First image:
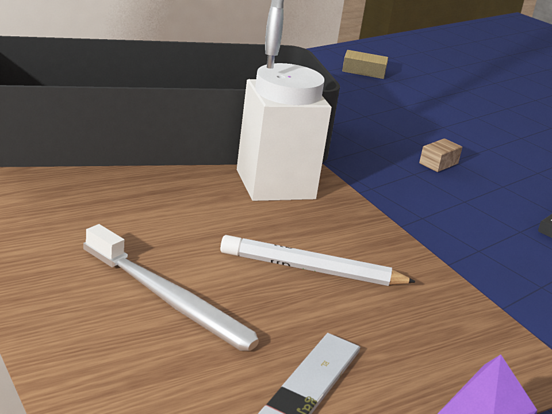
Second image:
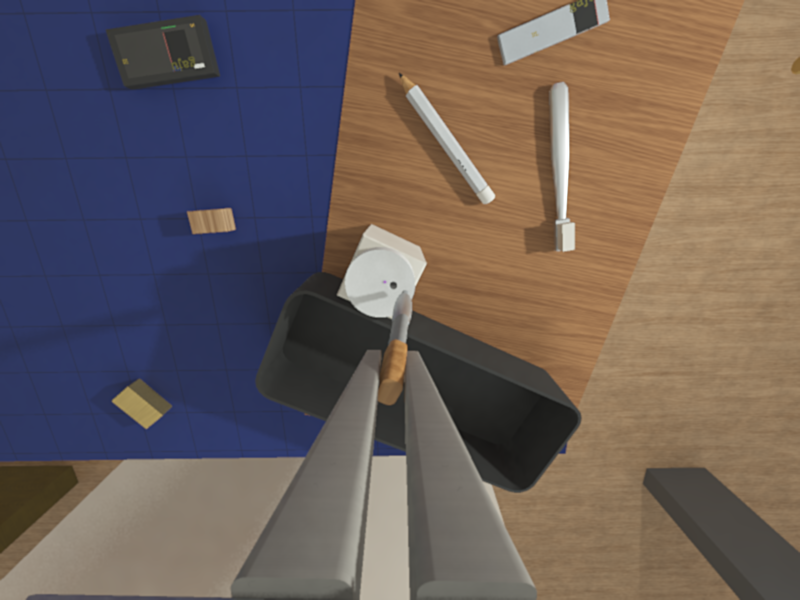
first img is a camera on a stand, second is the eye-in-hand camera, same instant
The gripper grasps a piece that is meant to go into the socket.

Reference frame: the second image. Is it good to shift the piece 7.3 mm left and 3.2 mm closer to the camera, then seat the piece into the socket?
Not yet. Tilt the piece's rear end 5 degrees right and 6 degrees closer to the camera, pivoting on its leading end. Then make that move, and slide it straight in.
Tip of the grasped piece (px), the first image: (269, 67)
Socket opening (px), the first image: (280, 76)
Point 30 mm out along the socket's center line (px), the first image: (287, 30)
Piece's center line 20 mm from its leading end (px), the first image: (273, 35)
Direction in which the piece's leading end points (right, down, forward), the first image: [-0.12, 0.93, 0.35]
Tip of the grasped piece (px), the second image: (405, 293)
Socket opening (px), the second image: (393, 285)
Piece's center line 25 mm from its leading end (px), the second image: (402, 312)
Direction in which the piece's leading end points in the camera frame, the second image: [0.08, -0.40, 0.91]
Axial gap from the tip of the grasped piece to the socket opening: 5.8 mm
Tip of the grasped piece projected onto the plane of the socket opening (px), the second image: (405, 290)
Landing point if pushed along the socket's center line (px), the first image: (268, 76)
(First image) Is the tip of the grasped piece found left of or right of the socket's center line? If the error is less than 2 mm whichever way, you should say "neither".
Left
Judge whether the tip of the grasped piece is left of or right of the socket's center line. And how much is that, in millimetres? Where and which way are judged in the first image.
7.4 mm left
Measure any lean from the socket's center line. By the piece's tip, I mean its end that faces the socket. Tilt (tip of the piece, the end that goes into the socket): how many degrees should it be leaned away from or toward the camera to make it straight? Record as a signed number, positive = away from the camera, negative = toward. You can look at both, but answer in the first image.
8°
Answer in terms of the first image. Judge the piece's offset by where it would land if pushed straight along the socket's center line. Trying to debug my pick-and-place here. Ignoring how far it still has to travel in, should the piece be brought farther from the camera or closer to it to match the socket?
Farther
